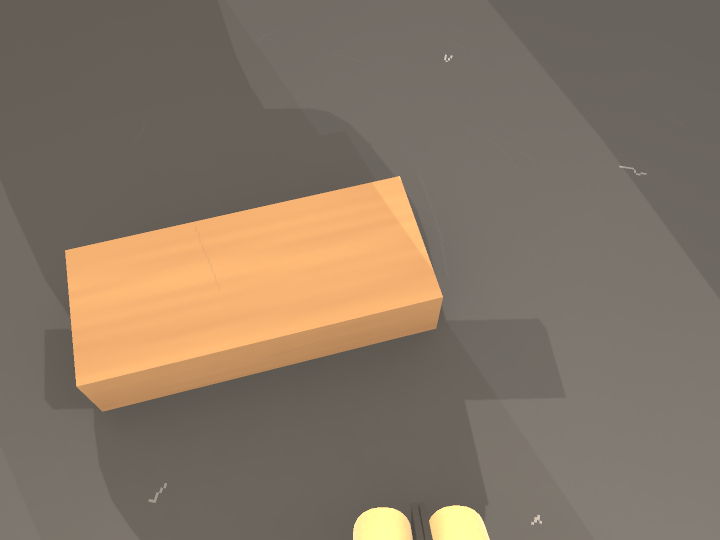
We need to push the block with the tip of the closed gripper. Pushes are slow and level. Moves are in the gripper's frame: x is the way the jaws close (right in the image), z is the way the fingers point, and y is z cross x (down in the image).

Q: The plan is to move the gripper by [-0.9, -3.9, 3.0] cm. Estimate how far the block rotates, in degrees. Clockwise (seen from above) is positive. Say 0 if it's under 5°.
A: -22

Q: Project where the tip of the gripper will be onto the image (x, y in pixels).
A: [359, 278]

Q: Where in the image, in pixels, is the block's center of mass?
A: [255, 290]

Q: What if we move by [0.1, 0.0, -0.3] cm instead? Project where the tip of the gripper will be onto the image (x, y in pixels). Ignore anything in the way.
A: [426, 536]
